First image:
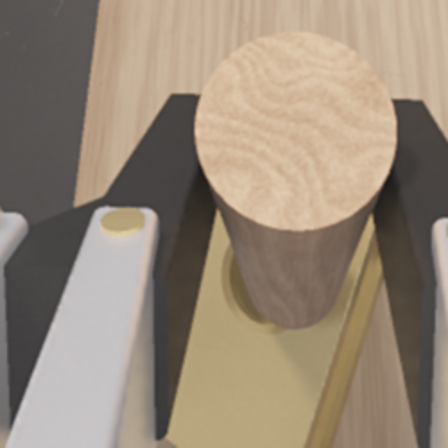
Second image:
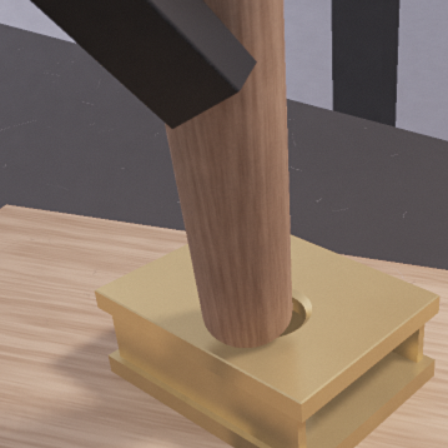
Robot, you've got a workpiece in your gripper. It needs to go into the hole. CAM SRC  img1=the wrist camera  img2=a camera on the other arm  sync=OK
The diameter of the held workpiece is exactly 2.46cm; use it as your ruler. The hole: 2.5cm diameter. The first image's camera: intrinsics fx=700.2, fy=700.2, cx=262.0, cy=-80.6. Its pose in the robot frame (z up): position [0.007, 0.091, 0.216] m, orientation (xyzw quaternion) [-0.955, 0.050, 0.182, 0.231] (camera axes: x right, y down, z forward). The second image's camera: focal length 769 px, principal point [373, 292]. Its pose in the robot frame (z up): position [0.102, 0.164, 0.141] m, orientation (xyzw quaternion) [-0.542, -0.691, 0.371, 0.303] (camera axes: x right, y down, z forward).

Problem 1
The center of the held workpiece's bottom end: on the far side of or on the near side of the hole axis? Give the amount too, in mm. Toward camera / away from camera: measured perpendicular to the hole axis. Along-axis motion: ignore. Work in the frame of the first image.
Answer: Near side, 9.5 mm

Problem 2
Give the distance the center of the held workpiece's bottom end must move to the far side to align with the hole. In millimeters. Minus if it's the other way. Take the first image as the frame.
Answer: 9.5

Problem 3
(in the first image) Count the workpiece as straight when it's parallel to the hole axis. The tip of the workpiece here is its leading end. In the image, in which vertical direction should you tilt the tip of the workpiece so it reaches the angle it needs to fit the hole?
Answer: Up

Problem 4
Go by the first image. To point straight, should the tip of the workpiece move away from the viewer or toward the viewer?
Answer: toward

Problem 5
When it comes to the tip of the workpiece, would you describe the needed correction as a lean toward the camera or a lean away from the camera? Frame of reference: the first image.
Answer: Toward
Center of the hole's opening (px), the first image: [268, 274]
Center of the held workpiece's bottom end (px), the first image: [293, 275]
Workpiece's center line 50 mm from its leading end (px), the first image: [293, 237]
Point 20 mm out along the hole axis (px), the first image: [239, 273]
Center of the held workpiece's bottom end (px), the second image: [247, 310]
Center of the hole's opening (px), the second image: [262, 310]
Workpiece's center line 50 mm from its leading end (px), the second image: [233, 181]
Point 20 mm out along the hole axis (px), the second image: [258, 250]
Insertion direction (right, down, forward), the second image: [-0.02, 0.84, 0.54]
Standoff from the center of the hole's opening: 6.2 mm
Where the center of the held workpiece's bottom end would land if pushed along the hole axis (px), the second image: [249, 328]
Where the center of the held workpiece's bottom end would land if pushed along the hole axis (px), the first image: [301, 275]

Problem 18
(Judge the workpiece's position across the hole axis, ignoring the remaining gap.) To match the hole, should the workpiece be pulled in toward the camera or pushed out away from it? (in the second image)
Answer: Pushed out

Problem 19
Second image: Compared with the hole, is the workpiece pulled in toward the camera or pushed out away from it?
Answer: Pulled in
